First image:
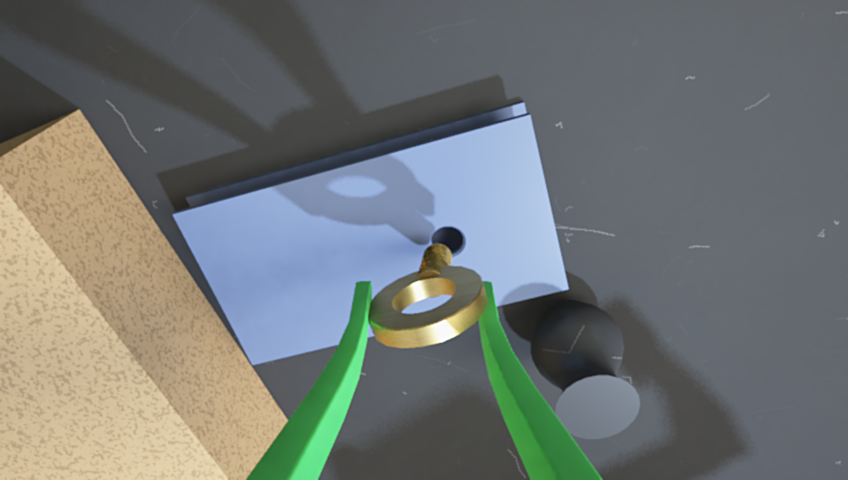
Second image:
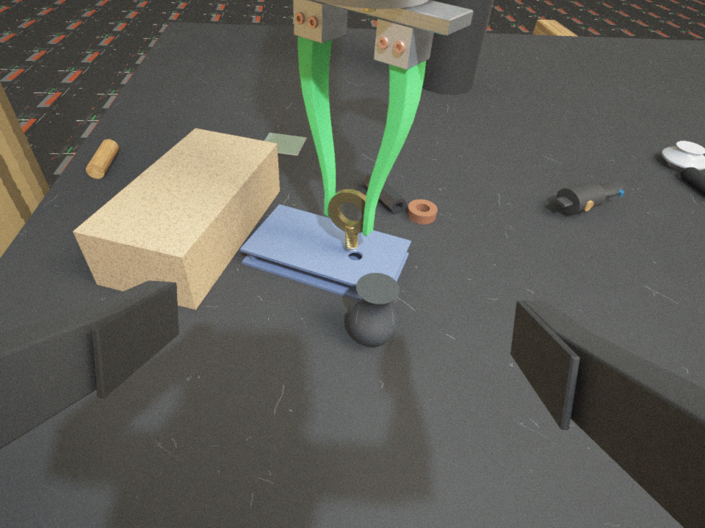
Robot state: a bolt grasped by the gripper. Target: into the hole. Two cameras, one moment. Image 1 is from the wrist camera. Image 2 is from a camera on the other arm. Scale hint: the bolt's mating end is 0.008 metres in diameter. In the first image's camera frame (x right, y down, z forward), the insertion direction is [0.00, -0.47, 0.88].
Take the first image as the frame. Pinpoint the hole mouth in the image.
(447, 241)

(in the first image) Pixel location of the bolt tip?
(437, 256)

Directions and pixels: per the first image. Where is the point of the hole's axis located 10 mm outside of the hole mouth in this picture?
(448, 259)

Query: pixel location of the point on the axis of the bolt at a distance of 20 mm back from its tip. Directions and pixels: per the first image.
(429, 293)

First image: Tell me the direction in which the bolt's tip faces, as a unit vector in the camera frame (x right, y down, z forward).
[0.12, -0.42, 0.90]

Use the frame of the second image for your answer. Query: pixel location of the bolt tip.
(351, 245)

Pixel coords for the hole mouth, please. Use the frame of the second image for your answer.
(355, 255)

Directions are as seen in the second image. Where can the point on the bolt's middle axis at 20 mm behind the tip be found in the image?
(351, 218)

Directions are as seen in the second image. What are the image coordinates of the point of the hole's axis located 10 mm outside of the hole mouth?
(356, 243)

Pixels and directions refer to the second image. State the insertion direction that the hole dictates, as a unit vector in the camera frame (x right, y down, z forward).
[-0.06, 0.74, 0.67]

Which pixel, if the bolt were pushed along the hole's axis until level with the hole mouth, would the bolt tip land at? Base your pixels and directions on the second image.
(351, 253)

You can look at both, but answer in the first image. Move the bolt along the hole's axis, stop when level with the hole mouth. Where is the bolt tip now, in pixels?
(437, 244)

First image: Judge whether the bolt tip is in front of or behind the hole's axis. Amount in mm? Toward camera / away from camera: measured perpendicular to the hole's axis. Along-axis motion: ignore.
Behind, 1 mm

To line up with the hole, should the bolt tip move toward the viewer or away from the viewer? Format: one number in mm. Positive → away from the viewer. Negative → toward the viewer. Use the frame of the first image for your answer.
-1

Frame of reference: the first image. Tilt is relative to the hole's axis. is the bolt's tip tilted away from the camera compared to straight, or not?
yes

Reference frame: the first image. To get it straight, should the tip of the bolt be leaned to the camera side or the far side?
Lean it 3° to the camera side.

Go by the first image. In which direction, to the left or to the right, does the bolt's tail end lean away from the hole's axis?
Left

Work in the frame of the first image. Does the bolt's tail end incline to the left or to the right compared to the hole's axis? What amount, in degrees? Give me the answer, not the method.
Left, 7°

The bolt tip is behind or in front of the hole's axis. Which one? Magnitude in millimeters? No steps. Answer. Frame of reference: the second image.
Behind, 1 mm

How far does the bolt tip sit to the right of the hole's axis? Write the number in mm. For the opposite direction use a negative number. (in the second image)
-3
